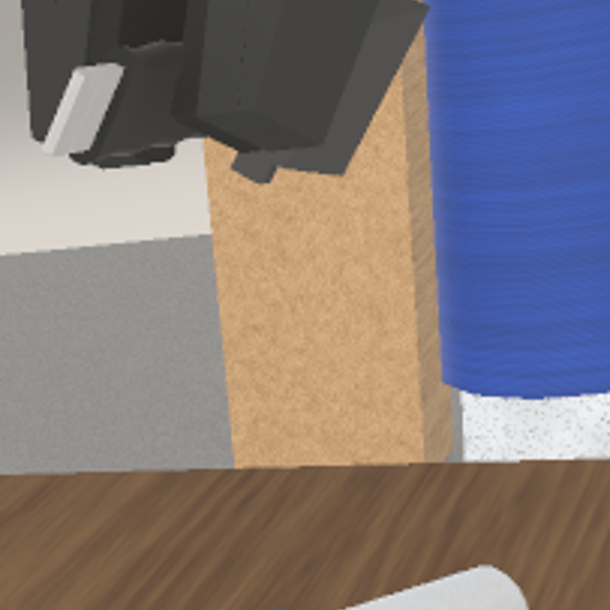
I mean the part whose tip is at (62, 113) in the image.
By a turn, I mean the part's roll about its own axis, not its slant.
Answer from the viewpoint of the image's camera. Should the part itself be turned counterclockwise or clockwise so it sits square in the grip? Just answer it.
Counterclockwise
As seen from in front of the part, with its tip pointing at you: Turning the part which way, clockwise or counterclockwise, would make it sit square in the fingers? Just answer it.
Counterclockwise
